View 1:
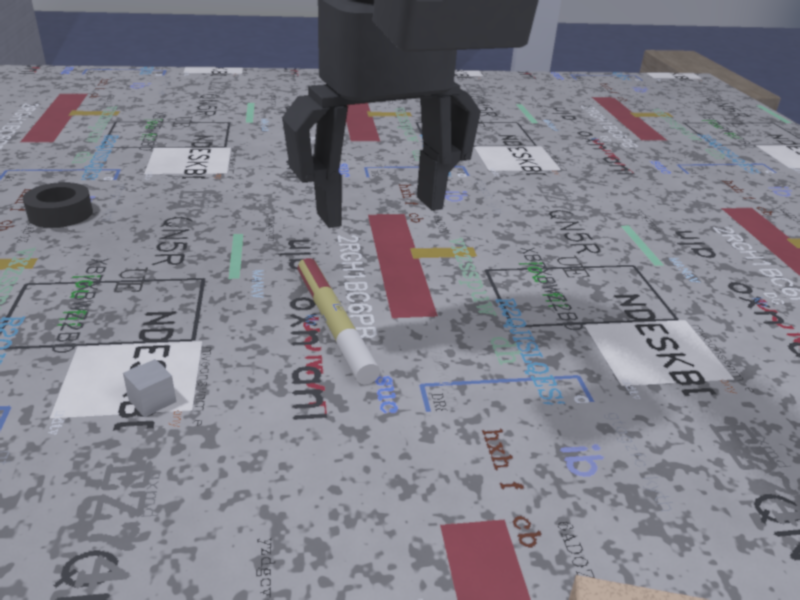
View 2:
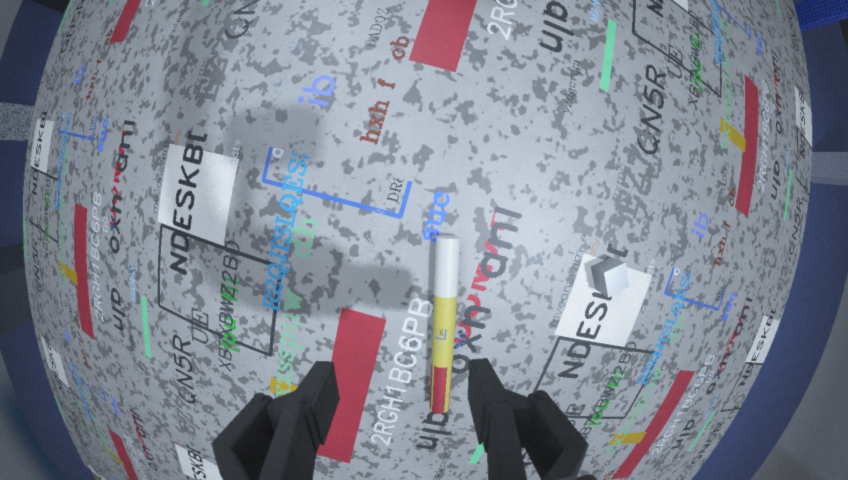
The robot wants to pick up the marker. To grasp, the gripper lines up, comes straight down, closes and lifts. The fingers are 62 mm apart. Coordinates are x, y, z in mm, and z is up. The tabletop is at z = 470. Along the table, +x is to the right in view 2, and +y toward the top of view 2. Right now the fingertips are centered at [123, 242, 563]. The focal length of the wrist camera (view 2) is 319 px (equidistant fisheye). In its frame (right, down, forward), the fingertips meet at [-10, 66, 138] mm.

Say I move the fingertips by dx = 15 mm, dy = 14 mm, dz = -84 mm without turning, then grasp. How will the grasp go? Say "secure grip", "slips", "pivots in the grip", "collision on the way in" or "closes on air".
secure grip
